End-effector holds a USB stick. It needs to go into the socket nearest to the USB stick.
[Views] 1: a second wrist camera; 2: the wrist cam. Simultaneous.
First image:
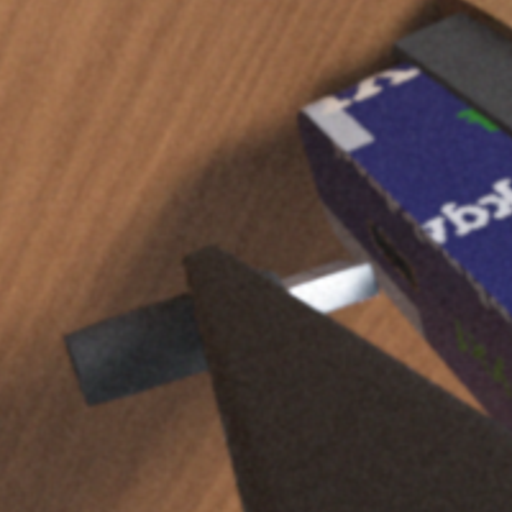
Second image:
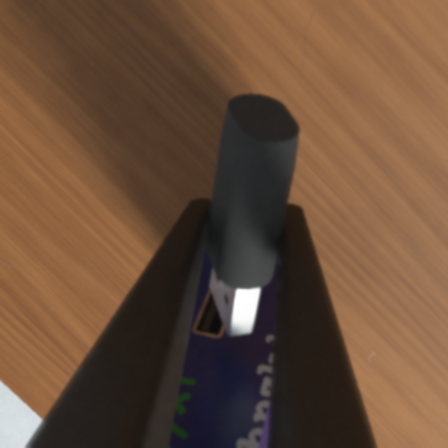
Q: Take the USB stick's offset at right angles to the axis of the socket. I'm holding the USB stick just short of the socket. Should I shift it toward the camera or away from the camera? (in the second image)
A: I should shift it away from the camera.
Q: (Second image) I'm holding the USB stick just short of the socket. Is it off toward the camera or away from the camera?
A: It's off toward the camera.
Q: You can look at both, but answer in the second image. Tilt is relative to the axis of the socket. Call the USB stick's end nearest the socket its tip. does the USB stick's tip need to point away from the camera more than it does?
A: no
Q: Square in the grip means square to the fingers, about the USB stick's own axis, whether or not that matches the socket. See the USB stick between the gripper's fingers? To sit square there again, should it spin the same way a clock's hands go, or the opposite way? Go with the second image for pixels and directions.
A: It should spin the same way as a clock's hands, by 24°.
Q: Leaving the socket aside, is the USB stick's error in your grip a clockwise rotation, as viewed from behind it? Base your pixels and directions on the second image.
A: No
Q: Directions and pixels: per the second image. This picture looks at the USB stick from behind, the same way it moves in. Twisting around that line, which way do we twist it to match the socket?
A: Clockwise.
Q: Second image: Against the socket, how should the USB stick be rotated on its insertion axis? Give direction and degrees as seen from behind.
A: Clockwise 34°
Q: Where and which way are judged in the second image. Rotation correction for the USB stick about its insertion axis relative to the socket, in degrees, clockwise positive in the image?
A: +34
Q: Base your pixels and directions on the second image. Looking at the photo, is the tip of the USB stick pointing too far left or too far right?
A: It's pointing too far left.
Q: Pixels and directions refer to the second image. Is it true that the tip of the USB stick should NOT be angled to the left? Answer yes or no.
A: yes
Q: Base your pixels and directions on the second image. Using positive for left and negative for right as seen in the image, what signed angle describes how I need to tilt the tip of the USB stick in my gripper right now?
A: -7°
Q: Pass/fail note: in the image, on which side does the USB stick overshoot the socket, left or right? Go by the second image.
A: Right
